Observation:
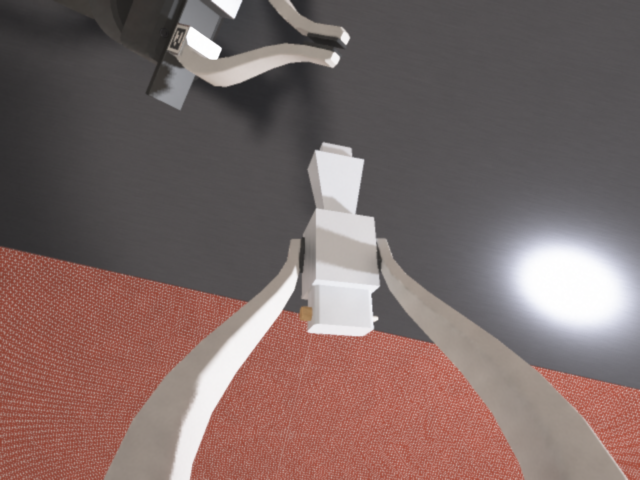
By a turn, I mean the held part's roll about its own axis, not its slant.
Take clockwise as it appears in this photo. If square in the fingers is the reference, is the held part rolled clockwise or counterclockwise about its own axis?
clockwise

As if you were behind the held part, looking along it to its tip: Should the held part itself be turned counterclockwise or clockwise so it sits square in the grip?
counterclockwise

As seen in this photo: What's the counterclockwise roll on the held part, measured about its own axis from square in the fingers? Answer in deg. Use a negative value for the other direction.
-17

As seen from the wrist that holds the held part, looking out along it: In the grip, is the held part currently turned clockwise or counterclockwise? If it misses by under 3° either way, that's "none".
clockwise
